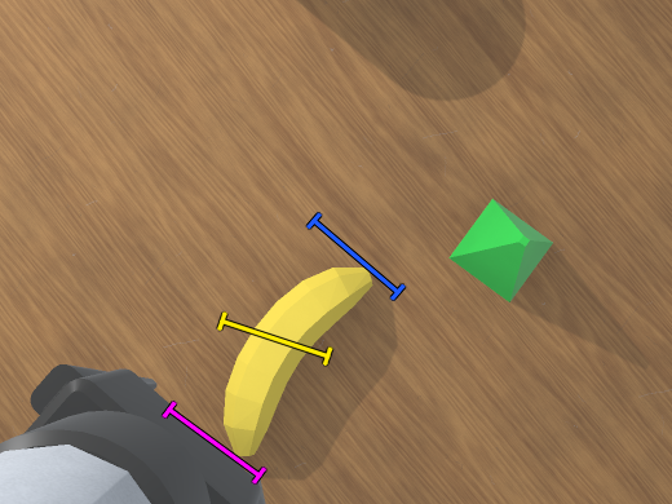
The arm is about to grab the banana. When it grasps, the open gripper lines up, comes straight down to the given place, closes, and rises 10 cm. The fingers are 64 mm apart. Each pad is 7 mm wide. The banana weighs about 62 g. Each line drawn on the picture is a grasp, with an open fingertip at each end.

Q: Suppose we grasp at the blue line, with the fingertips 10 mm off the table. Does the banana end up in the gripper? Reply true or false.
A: false
